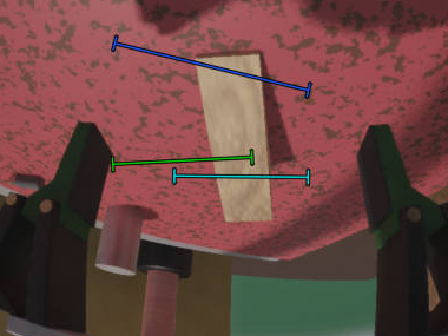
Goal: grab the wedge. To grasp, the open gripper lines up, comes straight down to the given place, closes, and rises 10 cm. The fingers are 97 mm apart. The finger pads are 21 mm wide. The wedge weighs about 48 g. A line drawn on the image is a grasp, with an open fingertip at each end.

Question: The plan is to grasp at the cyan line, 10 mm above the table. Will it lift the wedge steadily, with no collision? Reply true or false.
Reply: true
